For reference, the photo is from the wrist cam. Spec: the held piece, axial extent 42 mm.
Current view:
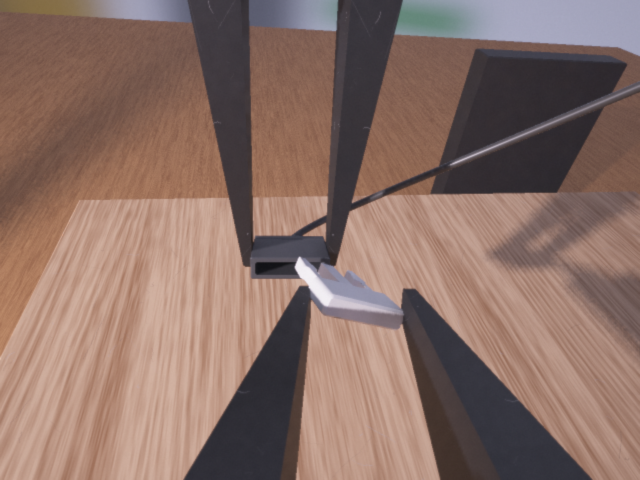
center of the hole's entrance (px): (290, 268)
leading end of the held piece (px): (324, 269)
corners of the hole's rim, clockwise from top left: (254, 261), (325, 262), (325, 275), (255, 275)
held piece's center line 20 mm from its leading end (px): (342, 288)
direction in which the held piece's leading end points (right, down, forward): [-0.36, -0.32, 0.88]
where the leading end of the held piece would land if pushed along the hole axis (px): (323, 265)
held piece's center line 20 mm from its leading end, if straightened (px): (329, 289)
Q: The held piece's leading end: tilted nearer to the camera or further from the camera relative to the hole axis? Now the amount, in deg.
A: 3° nearer
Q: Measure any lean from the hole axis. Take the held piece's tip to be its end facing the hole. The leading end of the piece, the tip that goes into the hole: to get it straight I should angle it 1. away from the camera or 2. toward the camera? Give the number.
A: 1
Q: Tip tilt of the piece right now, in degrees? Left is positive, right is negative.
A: +16°
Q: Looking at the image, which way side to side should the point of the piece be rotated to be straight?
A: Right
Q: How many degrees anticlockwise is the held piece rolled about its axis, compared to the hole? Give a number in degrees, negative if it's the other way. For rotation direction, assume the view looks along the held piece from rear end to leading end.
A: -21
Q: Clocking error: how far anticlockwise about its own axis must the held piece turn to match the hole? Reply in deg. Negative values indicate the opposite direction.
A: 21
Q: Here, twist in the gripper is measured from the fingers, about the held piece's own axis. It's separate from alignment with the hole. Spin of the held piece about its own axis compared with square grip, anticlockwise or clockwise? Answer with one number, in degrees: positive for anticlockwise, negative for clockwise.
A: -23
